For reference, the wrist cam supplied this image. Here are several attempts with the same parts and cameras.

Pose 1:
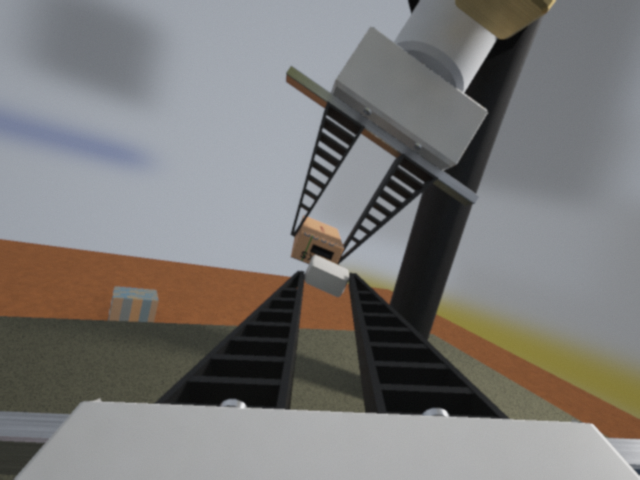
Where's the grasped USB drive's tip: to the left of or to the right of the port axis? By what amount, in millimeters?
right, 2 mm
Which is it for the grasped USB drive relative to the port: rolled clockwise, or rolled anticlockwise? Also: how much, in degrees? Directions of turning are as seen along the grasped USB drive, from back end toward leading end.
clockwise, 1°
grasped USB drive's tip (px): (328, 264)
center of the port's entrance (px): (322, 252)
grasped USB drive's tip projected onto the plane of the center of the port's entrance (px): (326, 254)
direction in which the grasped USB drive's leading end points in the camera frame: [0.07, -0.14, 0.99]

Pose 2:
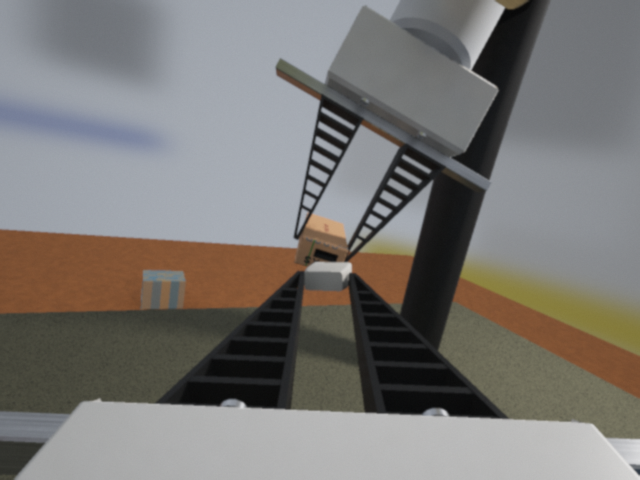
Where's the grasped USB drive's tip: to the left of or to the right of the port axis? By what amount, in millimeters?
right, 5 mm
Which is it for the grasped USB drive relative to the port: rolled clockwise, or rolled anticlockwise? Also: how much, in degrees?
anticlockwise, 22°
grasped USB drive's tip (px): (337, 266)
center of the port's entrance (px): (325, 255)
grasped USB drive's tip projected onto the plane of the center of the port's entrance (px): (336, 256)
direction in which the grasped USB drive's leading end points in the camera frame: [0.24, -0.10, 0.97]

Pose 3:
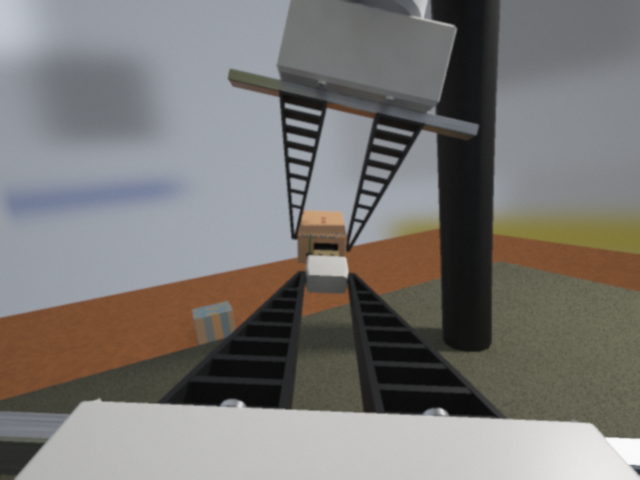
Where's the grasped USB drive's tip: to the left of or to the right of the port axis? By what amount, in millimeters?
0 mm
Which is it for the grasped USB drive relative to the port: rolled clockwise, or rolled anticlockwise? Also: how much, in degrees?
0°
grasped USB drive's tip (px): (326, 254)
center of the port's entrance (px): (325, 247)
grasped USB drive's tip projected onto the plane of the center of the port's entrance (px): (325, 247)
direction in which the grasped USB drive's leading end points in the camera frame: [0.02, -0.33, 0.94]

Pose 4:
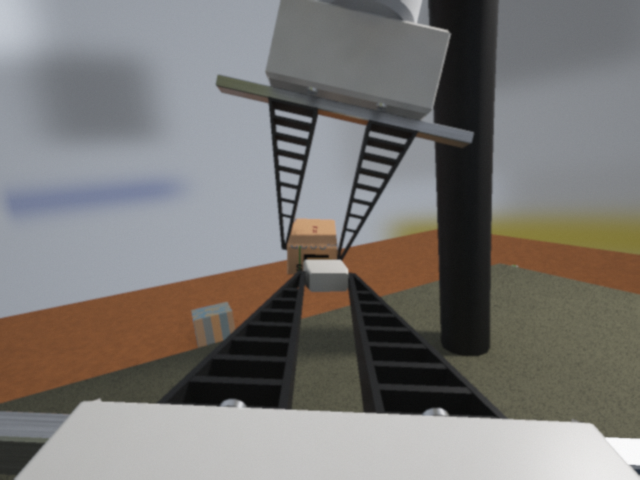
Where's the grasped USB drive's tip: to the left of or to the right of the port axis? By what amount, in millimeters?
right, 2 mm
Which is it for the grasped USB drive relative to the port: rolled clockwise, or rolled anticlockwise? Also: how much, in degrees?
0°
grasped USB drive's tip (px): (319, 262)
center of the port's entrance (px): (316, 258)
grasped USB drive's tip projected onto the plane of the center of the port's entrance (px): (319, 259)
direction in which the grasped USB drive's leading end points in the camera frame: [-0.11, -0.19, 0.98]

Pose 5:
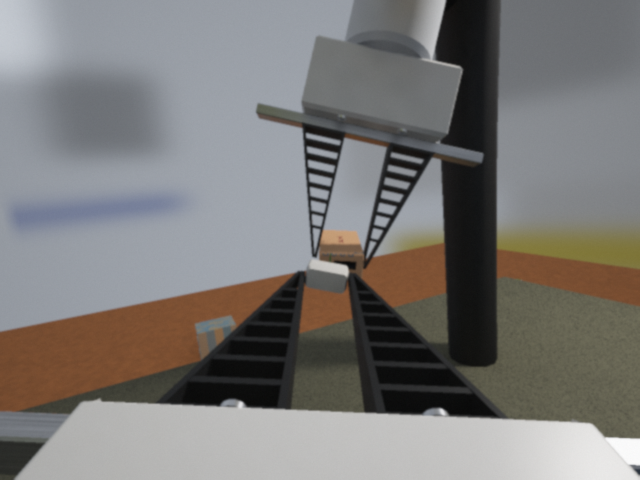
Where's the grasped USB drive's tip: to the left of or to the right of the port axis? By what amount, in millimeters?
left, 9 mm
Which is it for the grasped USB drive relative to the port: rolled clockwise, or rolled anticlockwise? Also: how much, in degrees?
clockwise, 8°
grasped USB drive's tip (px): (328, 266)
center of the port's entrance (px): (344, 265)
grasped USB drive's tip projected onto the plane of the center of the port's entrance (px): (327, 252)
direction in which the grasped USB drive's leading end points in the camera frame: [0.06, -0.11, 0.99]

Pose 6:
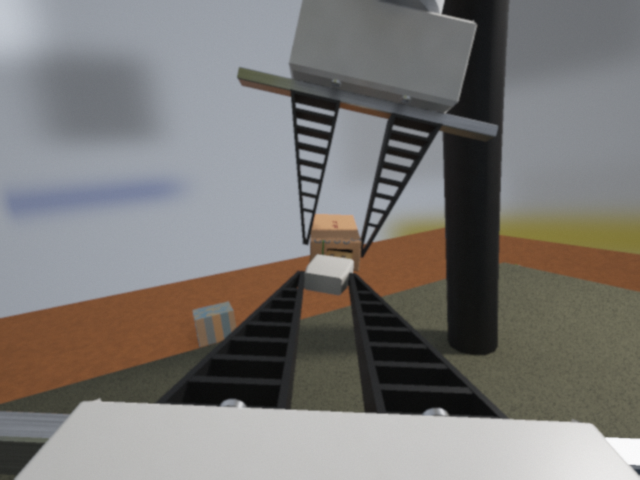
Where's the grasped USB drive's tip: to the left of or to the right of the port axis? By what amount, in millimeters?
0 mm
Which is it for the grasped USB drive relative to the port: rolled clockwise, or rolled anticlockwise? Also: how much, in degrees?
0°
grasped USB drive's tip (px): (340, 255)
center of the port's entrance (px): (339, 253)
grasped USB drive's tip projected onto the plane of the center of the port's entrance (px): (339, 253)
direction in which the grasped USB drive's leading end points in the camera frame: [0.29, -0.31, 0.91]

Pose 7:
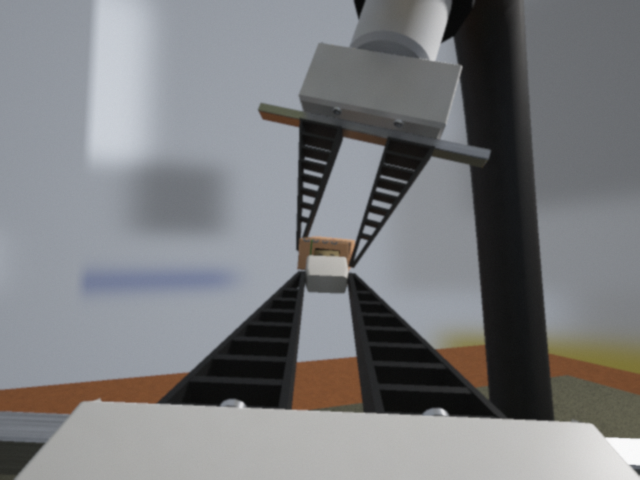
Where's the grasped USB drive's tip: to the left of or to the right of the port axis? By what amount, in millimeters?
0 mm
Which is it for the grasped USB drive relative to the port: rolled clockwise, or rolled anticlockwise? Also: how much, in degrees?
anticlockwise, 2°
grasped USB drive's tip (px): (326, 254)
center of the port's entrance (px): (327, 254)
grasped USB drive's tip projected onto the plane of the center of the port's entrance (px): (327, 254)
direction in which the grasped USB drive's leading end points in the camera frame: [0.02, -0.33, 0.94]

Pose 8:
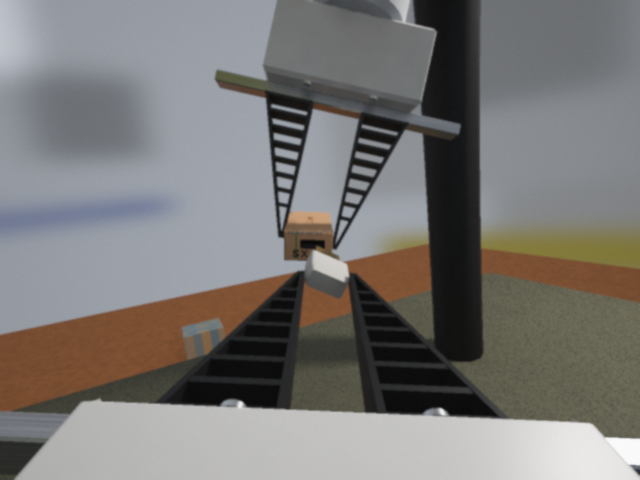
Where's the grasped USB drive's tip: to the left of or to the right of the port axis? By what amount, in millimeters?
right, 6 mm
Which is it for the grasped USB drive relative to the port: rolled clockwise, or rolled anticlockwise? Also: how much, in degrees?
clockwise, 22°
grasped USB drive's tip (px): (326, 254)
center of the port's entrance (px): (312, 244)
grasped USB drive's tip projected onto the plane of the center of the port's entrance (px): (325, 248)
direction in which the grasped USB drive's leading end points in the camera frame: [0.02, -0.33, 0.94]
